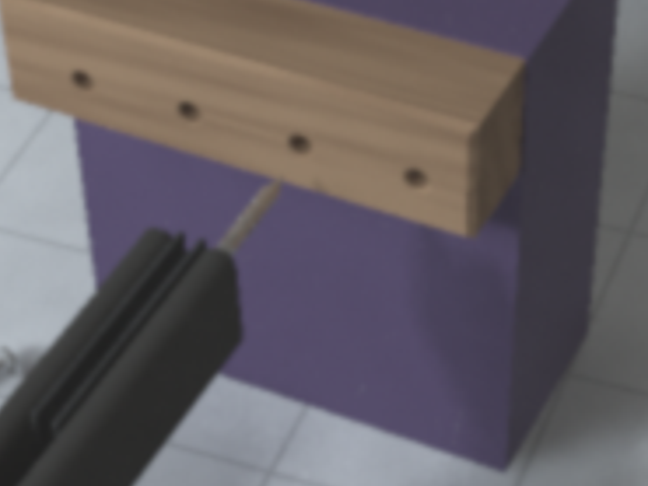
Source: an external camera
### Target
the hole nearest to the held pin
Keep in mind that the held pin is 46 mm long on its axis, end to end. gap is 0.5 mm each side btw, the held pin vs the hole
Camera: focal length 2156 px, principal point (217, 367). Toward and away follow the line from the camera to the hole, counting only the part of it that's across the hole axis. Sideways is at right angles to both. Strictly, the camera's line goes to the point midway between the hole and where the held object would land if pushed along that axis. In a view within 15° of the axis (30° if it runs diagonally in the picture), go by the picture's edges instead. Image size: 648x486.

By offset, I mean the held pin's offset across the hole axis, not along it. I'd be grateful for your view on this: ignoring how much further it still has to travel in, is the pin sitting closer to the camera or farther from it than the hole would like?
farther
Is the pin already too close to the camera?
No
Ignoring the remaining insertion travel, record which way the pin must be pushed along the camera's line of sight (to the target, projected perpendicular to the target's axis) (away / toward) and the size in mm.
Toward, 1 mm
